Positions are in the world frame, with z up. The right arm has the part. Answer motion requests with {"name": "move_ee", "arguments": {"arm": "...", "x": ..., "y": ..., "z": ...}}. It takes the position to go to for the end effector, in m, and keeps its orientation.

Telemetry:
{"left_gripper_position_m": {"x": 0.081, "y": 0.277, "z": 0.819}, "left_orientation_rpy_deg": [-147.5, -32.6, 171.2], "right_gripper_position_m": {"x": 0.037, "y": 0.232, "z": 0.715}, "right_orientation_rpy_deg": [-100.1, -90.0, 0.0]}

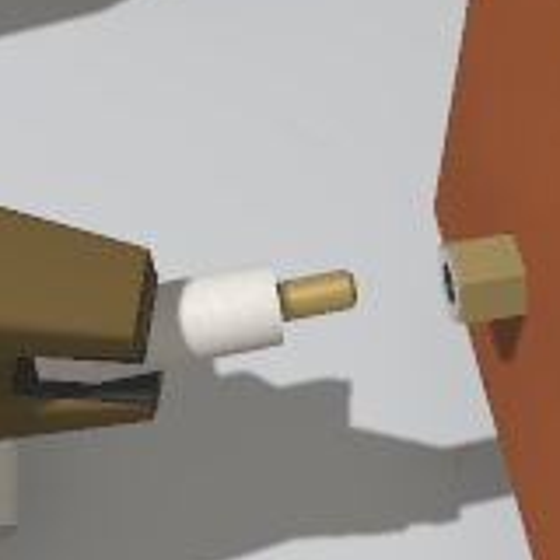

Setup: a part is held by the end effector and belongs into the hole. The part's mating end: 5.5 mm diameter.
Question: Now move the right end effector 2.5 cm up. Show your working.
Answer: Now at {"x": 0.037, "y": 0.232, "z": 0.715}
Move by {"x": 0.000, "y": 0.000, "z": 0.025}
x: 0.037 + 0.000 = 0.037
y: 0.232 + 0.000 = 0.232
z: 0.715 + 0.025 = 0.740
=> {"name": "move_ee", "arguments": {"arm": "right", "x": 0.037, "y": 0.232, "z": 0.740}}
